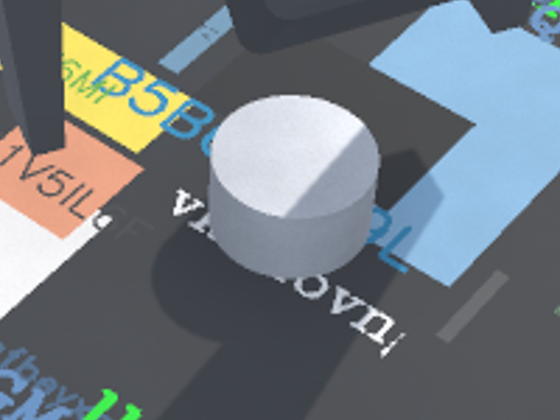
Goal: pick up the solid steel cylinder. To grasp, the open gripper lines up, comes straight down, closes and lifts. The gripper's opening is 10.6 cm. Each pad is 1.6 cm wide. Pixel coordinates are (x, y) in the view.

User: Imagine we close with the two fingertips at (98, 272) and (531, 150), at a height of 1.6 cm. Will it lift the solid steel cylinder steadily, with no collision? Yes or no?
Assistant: Yes
